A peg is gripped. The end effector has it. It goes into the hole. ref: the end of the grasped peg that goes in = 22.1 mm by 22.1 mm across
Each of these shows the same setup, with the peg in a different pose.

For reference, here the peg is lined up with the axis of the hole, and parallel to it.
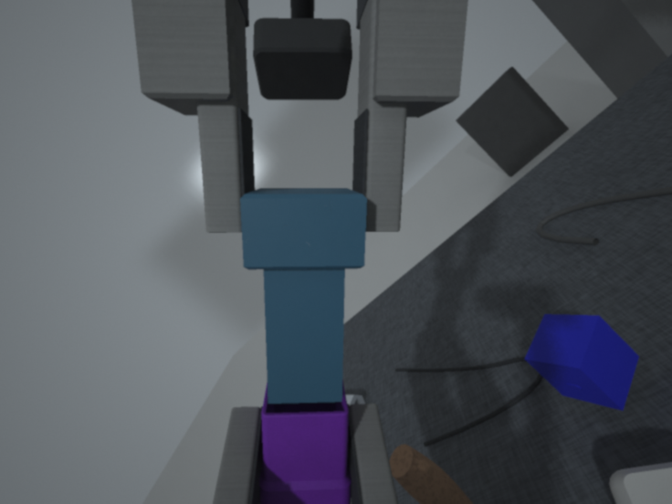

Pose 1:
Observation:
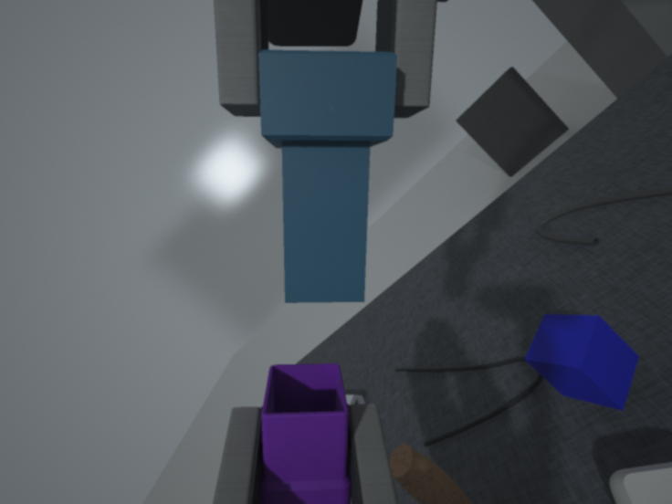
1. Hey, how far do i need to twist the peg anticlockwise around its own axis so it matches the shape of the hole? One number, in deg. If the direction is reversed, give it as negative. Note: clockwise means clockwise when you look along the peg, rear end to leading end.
0
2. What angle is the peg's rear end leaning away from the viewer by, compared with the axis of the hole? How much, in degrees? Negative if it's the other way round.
0
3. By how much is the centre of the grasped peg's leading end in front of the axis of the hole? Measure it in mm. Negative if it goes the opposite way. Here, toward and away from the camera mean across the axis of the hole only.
0.2

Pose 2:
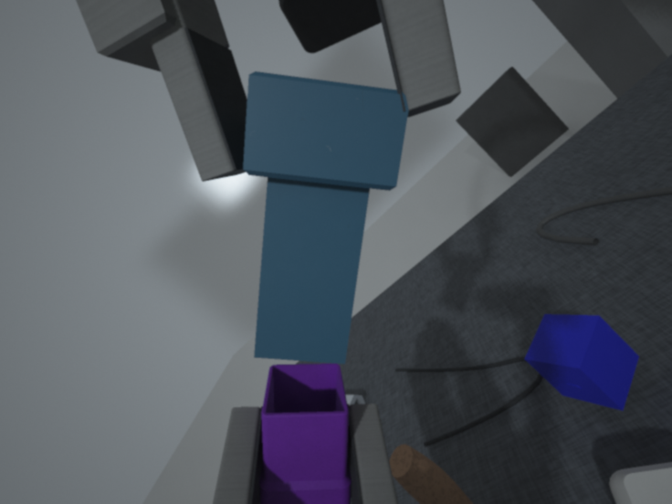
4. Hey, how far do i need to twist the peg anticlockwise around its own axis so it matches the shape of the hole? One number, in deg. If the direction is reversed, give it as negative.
0
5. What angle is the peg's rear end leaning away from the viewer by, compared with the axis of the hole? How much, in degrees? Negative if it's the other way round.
0
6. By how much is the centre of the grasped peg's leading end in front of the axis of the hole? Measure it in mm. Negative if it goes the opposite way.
13.5

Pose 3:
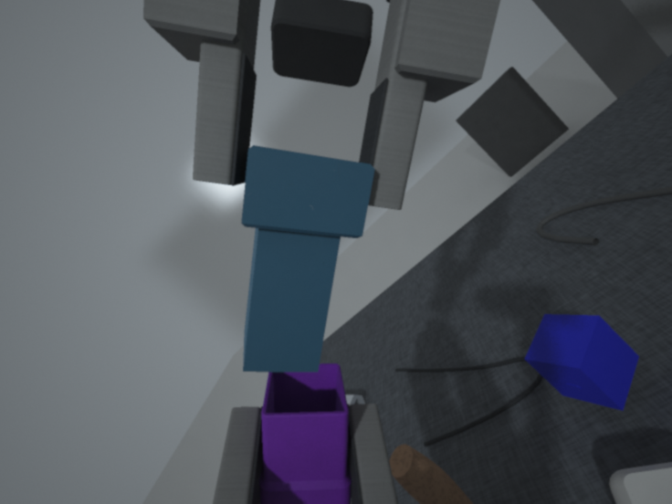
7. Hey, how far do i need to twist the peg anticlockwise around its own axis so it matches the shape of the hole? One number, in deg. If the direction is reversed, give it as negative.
-9
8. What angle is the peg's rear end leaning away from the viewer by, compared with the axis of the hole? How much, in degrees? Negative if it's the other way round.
-1
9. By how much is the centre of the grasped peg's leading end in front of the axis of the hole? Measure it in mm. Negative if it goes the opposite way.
-0.9
